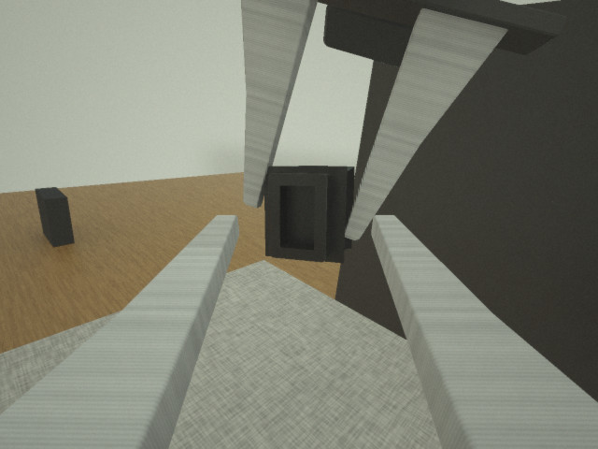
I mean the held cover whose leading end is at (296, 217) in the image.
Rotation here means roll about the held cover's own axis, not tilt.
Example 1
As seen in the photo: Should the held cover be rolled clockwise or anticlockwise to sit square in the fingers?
clockwise
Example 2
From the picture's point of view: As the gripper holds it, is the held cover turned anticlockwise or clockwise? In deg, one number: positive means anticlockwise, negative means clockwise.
17
